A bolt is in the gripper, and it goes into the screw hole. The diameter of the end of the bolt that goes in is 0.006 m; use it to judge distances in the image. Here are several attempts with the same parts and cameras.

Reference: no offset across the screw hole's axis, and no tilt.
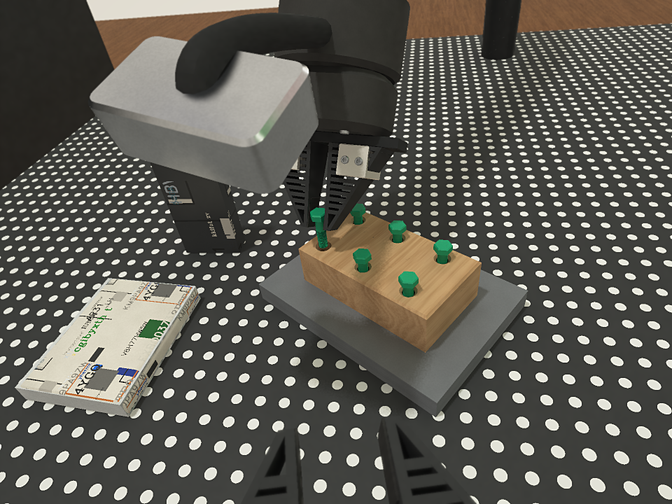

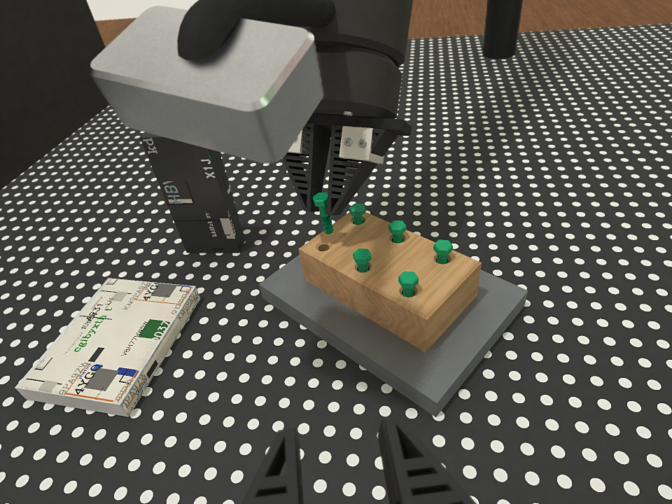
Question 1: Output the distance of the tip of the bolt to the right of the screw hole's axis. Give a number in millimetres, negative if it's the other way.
5
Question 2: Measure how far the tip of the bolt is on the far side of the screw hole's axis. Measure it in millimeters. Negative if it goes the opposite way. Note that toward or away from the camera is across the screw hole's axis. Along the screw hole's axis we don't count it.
2
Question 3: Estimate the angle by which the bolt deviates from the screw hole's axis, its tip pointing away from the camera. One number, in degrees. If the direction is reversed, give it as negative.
-2
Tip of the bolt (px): (329, 231)
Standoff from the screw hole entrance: 9 mm

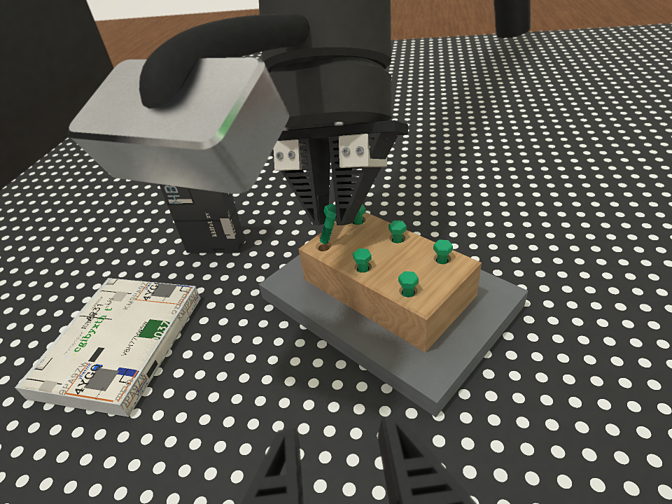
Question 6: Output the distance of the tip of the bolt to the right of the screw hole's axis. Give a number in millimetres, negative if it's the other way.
1
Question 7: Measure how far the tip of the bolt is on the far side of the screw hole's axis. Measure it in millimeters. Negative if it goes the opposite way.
1
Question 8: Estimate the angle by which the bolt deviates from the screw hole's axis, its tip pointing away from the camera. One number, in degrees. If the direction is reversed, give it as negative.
3
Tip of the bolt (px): (324, 241)
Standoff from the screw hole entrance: 3 mm

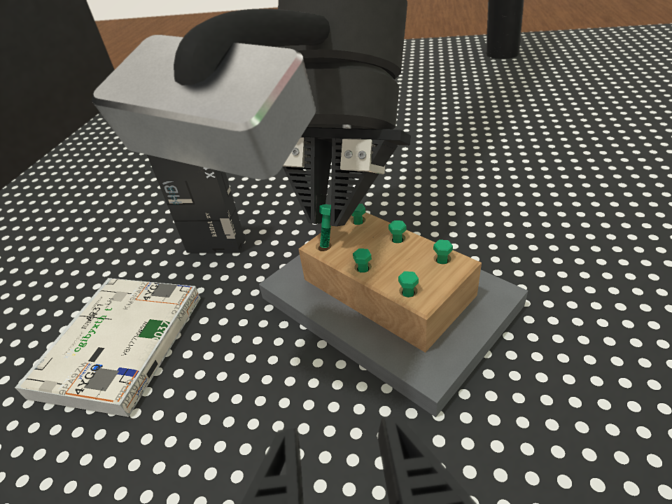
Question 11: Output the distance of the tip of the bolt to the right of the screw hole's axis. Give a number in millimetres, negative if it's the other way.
1
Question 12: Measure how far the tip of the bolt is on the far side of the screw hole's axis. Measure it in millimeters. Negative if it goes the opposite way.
-2
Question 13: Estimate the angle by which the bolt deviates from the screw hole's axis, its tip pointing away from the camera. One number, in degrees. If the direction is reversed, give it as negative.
-17
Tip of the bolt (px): (324, 246)
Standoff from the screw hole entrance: 1 mm

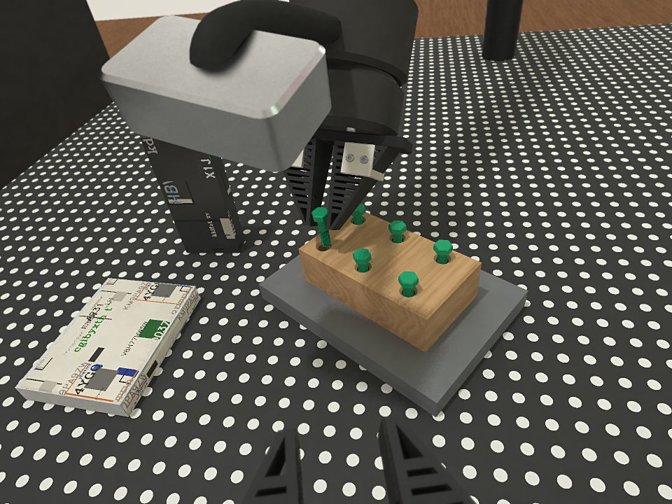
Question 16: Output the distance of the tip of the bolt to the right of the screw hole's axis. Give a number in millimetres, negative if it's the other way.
2
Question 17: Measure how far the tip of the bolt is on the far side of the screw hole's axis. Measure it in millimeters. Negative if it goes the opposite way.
-2
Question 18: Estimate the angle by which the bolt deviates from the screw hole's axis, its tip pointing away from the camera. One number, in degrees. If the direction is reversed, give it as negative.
3
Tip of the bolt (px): (326, 244)
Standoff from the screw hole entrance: 2 mm

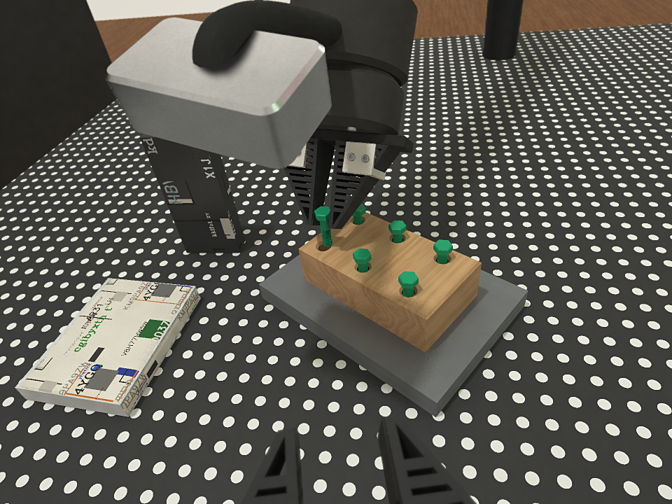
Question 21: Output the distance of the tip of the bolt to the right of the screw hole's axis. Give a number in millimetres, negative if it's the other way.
3
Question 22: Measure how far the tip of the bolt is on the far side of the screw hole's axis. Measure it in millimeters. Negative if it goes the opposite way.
0
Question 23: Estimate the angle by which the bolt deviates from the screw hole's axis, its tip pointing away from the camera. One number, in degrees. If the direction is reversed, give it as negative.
1
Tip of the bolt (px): (327, 243)
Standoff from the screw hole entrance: 1 mm
